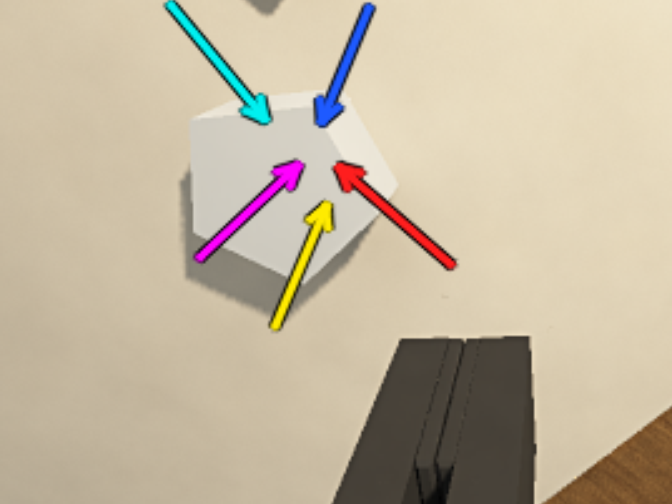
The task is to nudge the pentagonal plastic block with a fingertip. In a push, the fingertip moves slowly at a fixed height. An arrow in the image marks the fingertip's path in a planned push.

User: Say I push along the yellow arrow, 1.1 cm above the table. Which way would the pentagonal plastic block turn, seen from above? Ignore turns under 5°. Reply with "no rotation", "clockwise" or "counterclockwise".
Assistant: counterclockwise
